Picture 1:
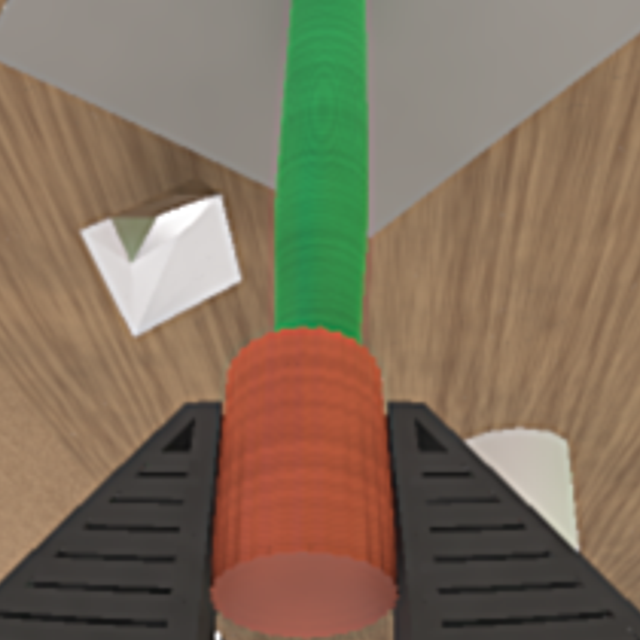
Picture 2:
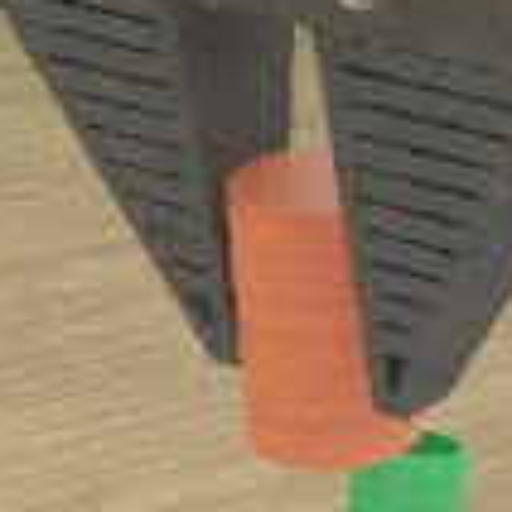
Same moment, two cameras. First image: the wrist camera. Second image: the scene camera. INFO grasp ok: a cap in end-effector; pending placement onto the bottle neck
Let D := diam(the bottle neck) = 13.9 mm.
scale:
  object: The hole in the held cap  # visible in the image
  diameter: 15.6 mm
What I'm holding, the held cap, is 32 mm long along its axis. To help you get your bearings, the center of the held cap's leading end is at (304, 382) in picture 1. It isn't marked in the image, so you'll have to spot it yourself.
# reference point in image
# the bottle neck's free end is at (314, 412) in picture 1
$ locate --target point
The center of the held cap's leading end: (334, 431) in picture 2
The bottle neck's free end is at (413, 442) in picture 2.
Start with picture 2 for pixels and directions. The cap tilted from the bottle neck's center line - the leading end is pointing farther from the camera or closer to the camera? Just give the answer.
farther

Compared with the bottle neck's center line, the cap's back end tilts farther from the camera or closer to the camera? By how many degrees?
10° closer

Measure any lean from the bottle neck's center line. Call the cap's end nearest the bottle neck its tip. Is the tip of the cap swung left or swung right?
It's swung right.

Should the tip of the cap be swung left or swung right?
It should be swung left.

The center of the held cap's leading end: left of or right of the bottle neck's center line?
left

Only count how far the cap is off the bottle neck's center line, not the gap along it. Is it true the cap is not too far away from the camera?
Yes

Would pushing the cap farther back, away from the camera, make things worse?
No
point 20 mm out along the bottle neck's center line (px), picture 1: (310, 538)
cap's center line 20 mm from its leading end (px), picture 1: (304, 510)
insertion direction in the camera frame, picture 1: [0.04, -0.85, 0.53]
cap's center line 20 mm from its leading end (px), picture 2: (324, 273)
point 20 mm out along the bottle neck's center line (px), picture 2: (436, 282)
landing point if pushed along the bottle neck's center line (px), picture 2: (329, 467)
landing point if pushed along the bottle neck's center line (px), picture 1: (305, 354)

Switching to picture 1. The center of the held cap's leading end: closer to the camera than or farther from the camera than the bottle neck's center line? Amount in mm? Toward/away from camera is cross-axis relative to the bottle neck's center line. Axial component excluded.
17.2 mm closer

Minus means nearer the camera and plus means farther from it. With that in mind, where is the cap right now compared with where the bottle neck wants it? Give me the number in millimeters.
-17.2 mm
